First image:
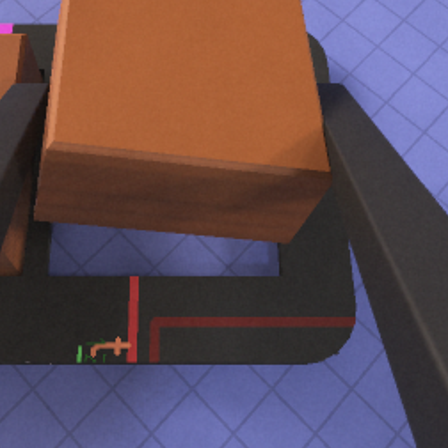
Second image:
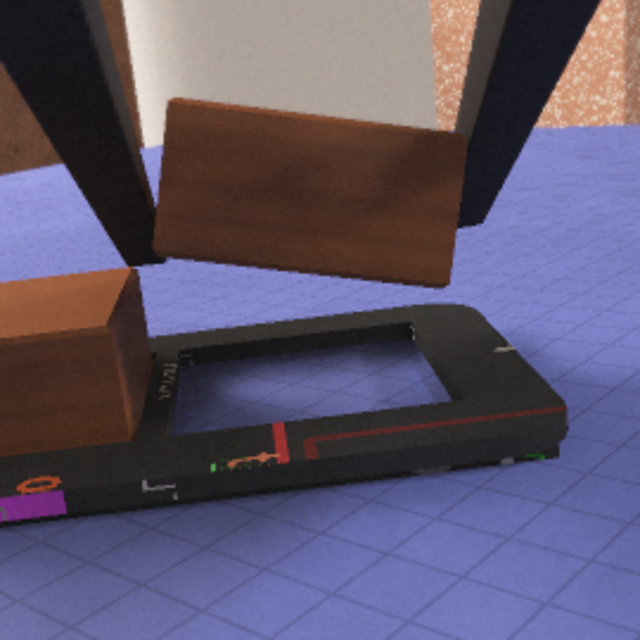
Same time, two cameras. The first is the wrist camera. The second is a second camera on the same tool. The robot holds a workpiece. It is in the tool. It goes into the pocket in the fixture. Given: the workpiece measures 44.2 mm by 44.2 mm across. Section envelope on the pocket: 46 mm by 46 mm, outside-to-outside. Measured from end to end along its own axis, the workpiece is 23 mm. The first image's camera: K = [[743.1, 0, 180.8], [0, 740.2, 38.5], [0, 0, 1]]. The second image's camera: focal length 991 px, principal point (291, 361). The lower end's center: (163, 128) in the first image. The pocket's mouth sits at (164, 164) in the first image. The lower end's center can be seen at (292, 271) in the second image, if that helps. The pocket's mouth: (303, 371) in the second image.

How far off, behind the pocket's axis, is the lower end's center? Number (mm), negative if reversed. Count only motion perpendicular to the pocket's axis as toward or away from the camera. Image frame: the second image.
0
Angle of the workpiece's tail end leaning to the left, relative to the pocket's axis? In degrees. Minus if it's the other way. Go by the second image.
-12.8
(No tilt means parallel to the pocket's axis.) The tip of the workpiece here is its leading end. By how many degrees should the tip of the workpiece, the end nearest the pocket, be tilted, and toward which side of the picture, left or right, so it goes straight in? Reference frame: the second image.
12.8° to the right
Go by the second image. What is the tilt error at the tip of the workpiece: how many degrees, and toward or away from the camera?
12.0° toward the camera
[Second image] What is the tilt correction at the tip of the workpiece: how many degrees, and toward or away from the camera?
12.0° away from the camera
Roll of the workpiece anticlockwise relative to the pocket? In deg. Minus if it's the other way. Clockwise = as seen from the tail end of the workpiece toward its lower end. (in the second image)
0.0
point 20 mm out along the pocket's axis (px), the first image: (162, 125)
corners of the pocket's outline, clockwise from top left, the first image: (64, 68), (267, 68), (281, 276), (45, 276)
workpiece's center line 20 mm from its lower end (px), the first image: (187, 61)
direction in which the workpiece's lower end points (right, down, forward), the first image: [-0.23, 0.66, 0.72]
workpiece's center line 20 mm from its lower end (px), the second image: (306, 151)
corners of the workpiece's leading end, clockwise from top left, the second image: (158, 257), (174, 257), (395, 282), (441, 289)
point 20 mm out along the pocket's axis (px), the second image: (291, 258)
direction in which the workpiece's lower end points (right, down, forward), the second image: [-0.11, 0.99, 0.10]
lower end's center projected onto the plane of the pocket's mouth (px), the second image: (303, 370)
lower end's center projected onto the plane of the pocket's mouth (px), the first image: (164, 163)
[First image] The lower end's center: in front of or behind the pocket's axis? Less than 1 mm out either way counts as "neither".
neither
